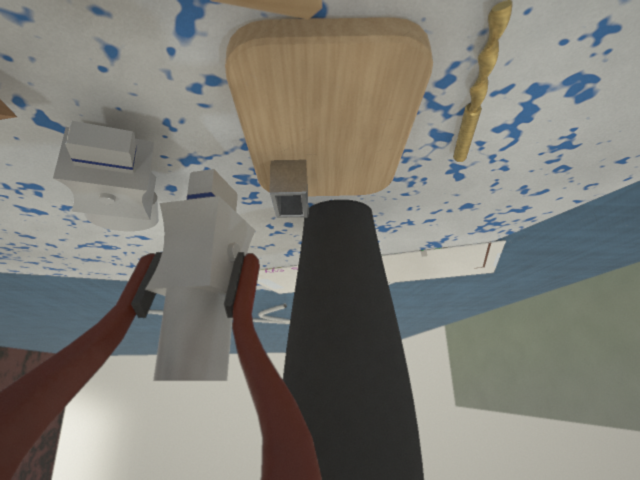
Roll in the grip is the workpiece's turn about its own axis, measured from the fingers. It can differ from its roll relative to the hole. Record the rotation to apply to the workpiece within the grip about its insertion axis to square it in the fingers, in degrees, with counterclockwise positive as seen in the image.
-13°
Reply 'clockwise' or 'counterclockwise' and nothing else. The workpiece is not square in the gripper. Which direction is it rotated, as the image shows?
counterclockwise
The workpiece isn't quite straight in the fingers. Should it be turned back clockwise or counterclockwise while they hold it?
It should be turned back clockwise, 13 degrees.
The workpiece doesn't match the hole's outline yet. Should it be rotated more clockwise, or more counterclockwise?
It should be rotated more clockwise.
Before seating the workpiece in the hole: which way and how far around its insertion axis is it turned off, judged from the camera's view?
counterclockwise 13°
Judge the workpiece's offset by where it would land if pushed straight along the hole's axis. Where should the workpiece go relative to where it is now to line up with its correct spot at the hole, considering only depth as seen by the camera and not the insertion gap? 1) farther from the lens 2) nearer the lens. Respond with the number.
1
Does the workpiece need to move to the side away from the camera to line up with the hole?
Yes
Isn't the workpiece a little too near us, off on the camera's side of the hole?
Yes
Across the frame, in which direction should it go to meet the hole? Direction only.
right
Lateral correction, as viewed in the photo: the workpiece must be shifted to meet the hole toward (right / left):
Right
